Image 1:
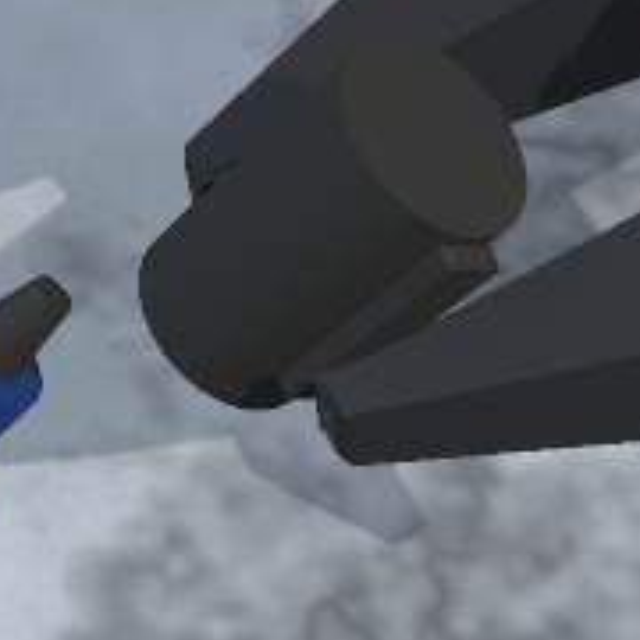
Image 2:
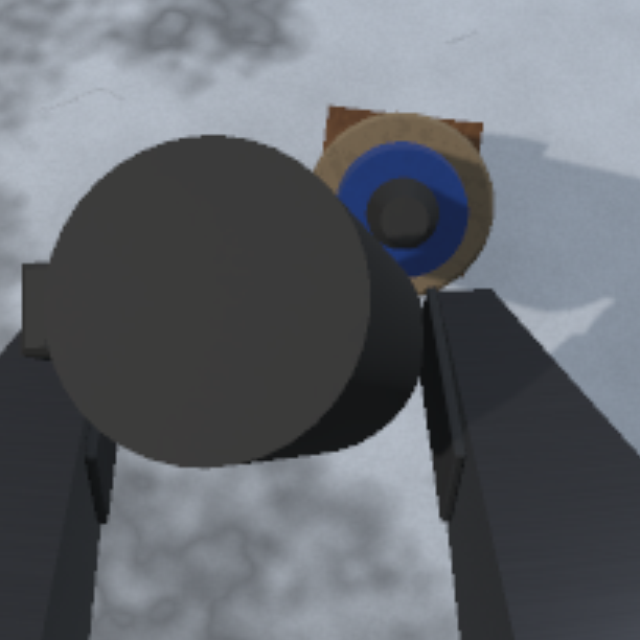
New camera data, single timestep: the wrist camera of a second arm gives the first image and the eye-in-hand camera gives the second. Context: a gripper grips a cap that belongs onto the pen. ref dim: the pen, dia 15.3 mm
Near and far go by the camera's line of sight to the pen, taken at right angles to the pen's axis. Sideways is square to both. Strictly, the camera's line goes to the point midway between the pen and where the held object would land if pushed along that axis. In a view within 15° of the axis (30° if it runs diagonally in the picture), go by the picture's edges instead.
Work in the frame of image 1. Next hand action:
Tilt the cap's rear end 17 deg away from the camera, pivoting on its leading end. Move the cap 12 mm up in the image and 3 mm toward the camera. Then guide it straight on.
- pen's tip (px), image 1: (54, 294)
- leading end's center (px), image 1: (225, 318)
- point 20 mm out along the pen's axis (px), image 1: (199, 166)
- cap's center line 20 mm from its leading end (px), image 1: (353, 207)
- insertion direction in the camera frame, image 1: [-0.66, 0.53, 0.53]
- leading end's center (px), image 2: (310, 340)
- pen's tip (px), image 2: (404, 220)
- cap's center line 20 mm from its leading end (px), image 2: (250, 318)
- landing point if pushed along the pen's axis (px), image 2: (318, 320)
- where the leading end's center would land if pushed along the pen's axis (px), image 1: (147, 382)
